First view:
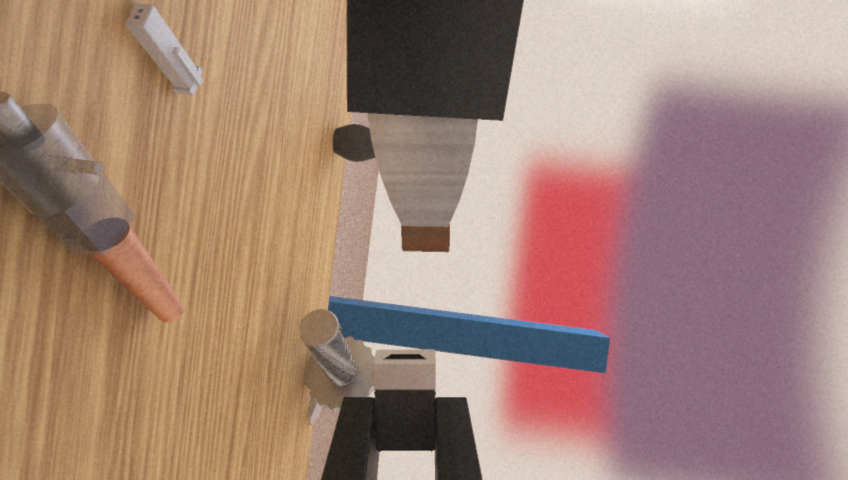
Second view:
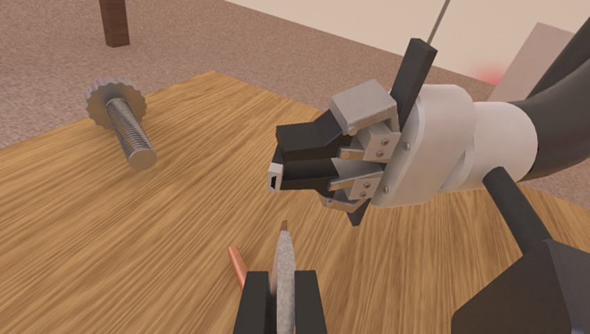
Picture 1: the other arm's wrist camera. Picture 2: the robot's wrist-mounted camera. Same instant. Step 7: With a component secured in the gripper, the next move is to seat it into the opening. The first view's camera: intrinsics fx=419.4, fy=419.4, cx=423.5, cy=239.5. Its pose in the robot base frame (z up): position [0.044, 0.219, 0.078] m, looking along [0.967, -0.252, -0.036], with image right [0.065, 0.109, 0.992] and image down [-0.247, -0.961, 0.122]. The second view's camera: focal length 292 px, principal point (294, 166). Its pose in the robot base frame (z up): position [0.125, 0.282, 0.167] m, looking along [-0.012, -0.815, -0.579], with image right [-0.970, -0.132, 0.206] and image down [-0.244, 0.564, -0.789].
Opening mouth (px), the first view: (405, 356)
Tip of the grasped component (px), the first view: (426, 249)
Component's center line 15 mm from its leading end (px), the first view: (424, 173)
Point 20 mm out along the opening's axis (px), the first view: (404, 274)
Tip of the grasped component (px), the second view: (283, 225)
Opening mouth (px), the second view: (273, 182)
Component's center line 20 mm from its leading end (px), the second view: (282, 270)
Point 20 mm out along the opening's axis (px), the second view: (264, 212)
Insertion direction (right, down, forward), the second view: [0.15, -0.65, 0.75]
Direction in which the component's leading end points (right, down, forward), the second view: [-0.02, -0.68, 0.73]
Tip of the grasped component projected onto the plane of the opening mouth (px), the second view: (293, 179)
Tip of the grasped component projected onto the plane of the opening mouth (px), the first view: (425, 381)

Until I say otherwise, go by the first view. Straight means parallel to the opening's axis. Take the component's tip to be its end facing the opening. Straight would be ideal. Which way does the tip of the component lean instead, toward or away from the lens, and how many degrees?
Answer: Away from the lens, 10°

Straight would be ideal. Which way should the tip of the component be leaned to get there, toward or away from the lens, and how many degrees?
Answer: Toward the lens, 10°

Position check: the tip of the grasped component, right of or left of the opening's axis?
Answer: Right

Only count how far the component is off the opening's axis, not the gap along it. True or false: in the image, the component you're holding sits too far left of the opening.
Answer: False

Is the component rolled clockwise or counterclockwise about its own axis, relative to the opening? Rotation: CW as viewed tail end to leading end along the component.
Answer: Clockwise

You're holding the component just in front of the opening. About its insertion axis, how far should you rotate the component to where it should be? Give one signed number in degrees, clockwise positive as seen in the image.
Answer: -5°

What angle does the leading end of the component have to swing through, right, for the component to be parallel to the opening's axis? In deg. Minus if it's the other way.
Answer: -1

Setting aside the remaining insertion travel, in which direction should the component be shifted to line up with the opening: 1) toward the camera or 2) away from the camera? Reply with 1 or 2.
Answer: 2

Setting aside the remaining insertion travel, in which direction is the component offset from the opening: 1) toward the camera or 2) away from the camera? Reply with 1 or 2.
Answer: 1
